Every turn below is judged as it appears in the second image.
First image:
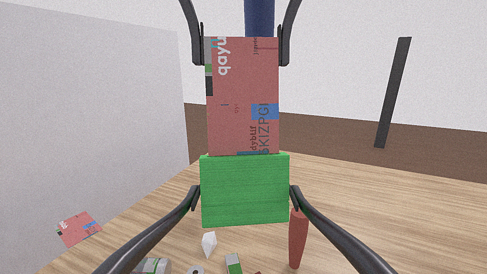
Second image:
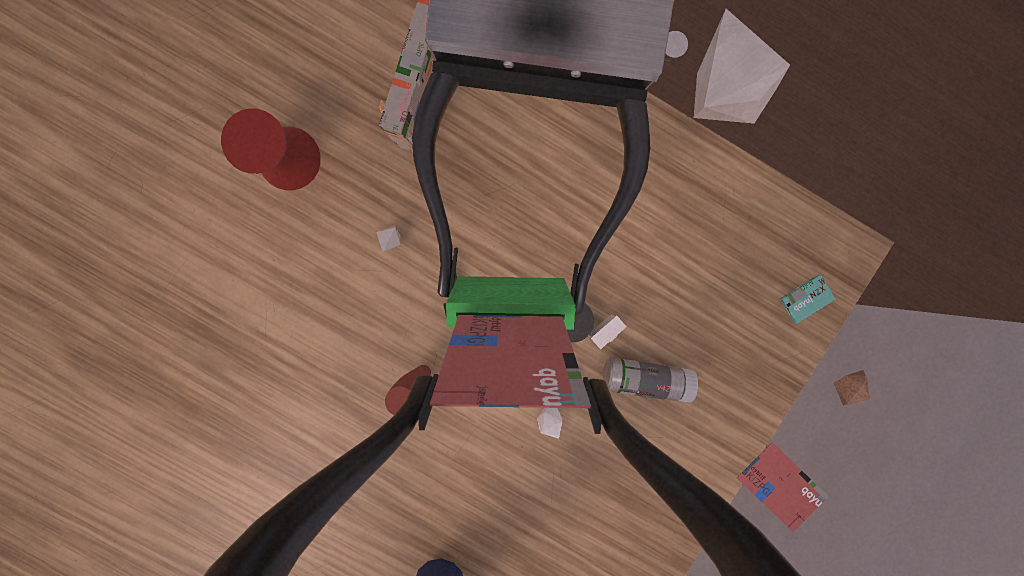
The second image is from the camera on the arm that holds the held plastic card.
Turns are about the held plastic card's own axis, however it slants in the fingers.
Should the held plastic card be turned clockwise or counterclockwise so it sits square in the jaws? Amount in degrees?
0°

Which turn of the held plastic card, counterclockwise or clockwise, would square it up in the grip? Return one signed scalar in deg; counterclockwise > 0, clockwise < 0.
0
